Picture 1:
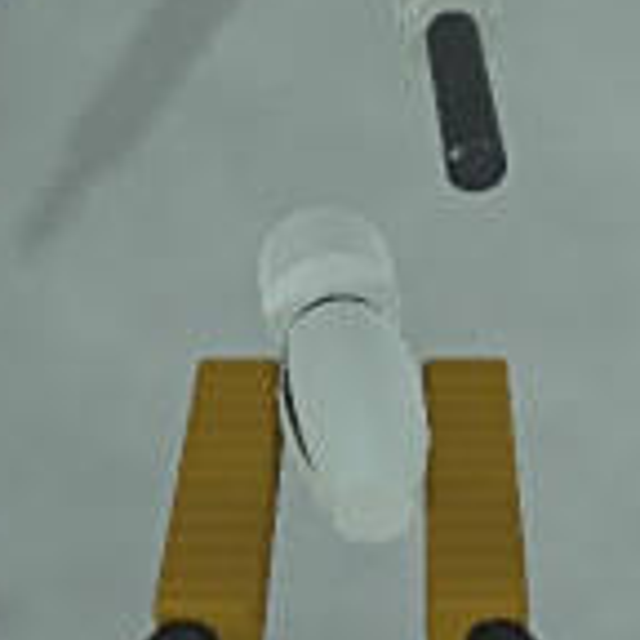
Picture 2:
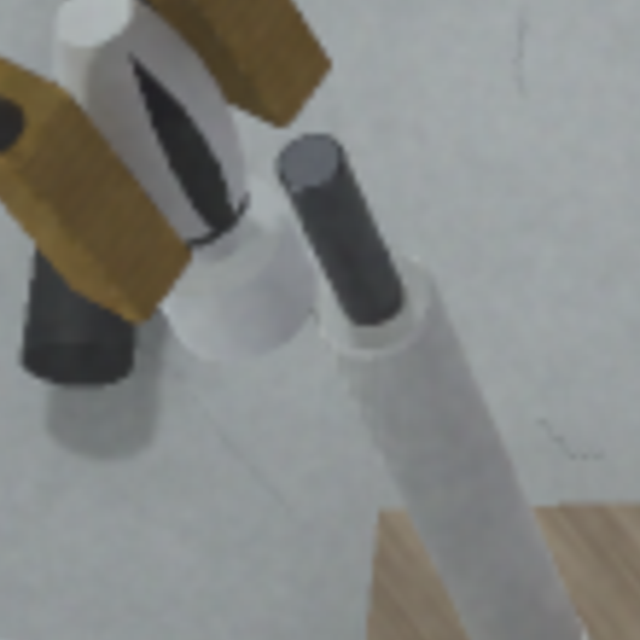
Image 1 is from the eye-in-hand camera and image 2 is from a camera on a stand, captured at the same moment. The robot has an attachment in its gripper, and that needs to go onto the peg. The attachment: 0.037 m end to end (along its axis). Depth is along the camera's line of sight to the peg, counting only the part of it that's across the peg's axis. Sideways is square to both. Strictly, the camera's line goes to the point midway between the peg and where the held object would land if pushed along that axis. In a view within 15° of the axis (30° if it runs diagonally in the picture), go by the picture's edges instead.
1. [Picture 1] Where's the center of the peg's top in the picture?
x=477, y=169
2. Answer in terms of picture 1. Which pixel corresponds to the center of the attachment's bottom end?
x=323, y=263
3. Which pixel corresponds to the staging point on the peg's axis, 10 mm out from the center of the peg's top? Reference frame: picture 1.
x=488, y=232
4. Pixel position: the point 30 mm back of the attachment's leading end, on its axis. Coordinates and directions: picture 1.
x=361, y=453
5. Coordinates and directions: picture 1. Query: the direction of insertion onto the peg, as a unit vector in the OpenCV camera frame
[-0.06, -0.62, 0.78]
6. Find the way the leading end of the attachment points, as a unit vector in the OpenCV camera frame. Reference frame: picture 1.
[-0.13, -0.49, 0.86]
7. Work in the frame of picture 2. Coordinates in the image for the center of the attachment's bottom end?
x=246, y=301
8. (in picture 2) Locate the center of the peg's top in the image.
x=309, y=161
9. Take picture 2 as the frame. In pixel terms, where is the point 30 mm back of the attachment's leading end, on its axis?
x=125, y=75
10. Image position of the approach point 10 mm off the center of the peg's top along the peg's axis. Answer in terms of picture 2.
x=283, y=103
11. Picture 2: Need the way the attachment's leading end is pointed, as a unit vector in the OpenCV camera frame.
[0.10, 0.63, 0.77]
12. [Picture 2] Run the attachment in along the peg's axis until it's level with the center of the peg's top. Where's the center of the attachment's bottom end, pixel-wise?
x=262, y=331
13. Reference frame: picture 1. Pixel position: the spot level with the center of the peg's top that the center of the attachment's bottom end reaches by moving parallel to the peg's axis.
x=322, y=228
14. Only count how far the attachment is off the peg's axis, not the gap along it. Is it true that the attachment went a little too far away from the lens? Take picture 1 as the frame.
Yes
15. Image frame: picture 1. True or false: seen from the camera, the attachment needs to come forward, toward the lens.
True
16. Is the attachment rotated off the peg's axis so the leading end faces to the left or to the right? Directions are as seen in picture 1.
left
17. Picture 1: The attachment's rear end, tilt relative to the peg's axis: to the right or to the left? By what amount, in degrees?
right, 5°
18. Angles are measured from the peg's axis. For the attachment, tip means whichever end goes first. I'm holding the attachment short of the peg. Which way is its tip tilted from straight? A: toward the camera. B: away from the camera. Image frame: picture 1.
B
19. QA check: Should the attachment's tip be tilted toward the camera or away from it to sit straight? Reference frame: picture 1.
The tip should be tilted 8° toward the camera.
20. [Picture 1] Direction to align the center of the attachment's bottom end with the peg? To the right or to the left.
right
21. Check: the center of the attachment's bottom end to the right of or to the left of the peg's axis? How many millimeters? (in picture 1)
left, 14.5 mm
